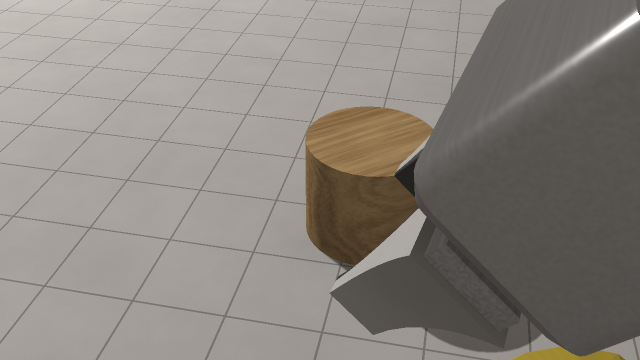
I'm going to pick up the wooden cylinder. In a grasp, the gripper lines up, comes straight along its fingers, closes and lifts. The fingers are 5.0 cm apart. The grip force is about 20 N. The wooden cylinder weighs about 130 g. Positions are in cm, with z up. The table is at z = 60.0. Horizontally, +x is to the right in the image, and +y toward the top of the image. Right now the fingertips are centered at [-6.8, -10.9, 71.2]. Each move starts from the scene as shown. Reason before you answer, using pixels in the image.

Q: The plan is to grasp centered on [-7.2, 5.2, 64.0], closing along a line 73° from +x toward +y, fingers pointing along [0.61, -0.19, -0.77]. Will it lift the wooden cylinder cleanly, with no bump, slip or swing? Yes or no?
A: Open fingertips: [335, 176] and [358, 129]
Their height above the table: 4.0 cm
Way in: a finger hits the wooden cylinder at [307, 144].
Answer: No

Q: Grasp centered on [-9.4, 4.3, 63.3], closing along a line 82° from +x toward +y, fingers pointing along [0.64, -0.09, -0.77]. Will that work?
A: Open fingertips: [299, 197] and [314, 146]
Their height above the table: 3.3 cm
Way in: clear.
The fingers overlap it by 0.9 cm from their tips.
They only catch its edge, so the first finger pushes it aside.
Answer: No.
